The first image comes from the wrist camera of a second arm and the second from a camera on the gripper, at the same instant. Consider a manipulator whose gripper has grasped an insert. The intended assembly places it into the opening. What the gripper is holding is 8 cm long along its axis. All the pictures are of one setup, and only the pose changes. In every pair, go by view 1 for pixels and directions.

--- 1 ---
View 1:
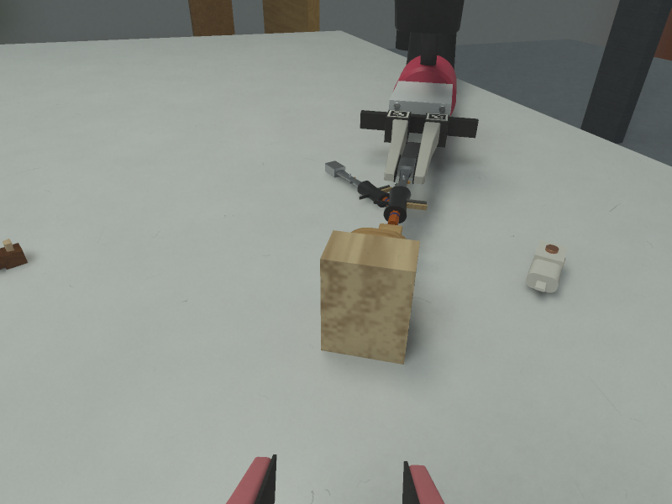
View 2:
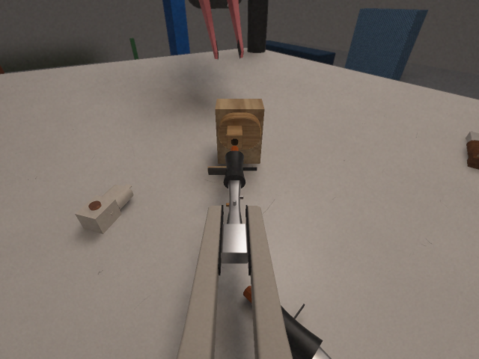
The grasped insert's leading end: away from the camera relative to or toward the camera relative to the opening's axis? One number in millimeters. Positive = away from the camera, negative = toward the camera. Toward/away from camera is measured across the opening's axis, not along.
0.0
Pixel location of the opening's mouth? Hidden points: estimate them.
[390, 234]

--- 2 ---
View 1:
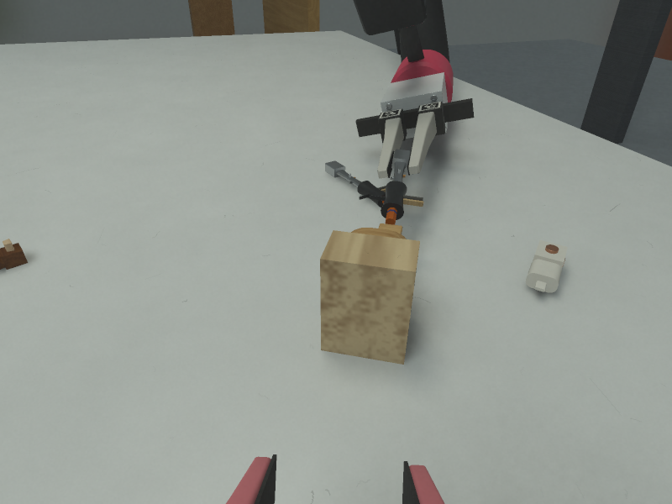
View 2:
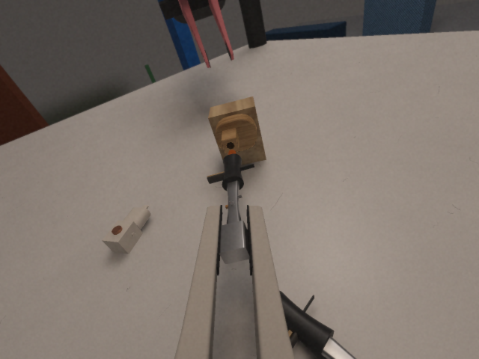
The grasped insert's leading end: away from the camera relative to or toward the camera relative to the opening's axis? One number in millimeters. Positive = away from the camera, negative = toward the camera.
-0.1
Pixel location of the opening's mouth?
[390, 234]

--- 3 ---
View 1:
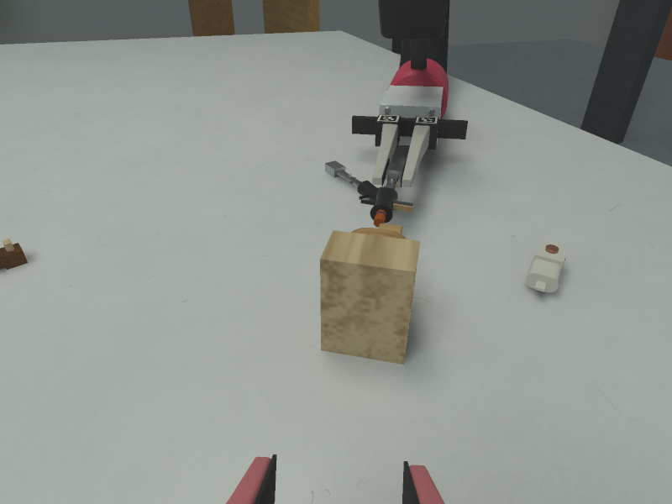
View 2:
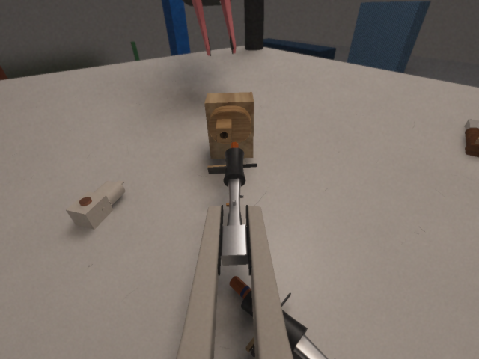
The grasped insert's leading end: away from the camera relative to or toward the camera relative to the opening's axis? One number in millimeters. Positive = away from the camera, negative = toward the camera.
+2.4
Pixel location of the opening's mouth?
[390, 234]

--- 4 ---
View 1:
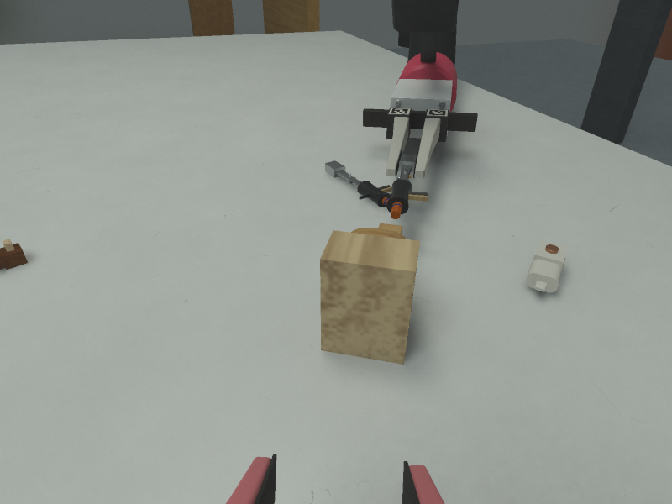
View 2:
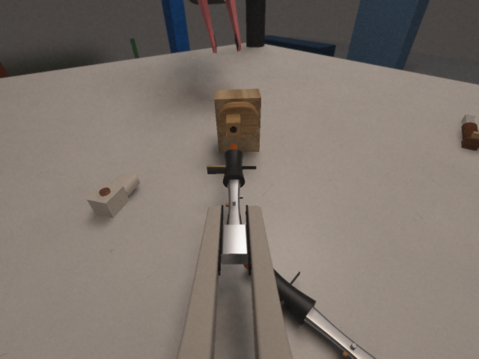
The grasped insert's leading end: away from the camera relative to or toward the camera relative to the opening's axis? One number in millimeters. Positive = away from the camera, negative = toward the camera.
+1.4
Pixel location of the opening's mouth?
[390, 234]

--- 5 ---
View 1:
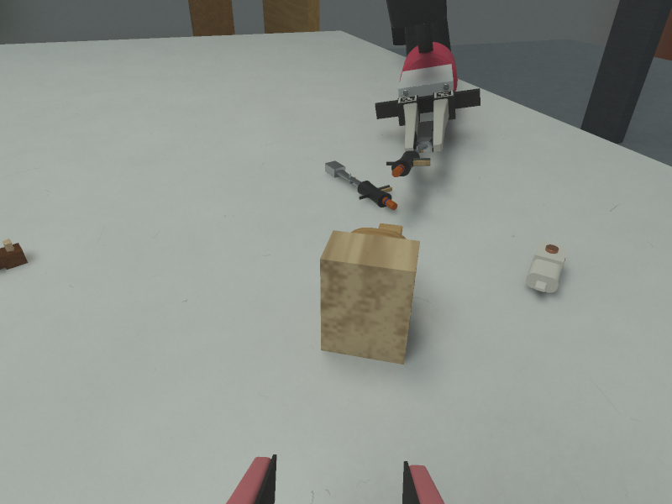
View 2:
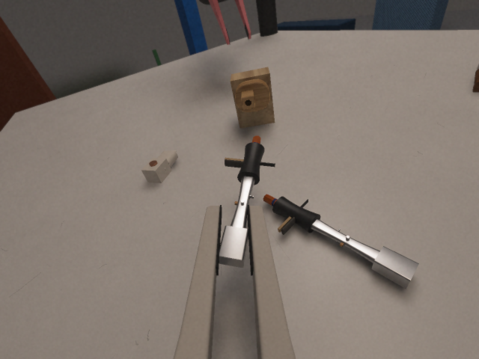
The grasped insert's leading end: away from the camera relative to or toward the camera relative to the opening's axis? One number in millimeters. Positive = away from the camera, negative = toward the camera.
-1.4
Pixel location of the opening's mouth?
[390, 234]

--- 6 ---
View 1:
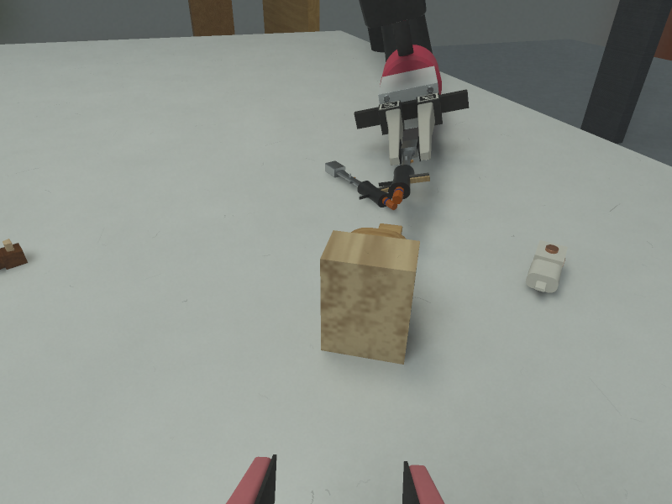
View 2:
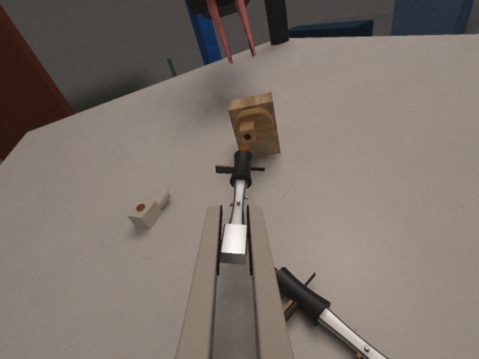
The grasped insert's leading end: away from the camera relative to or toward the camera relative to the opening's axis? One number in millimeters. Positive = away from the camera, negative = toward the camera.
-5.6
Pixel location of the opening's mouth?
[390, 234]
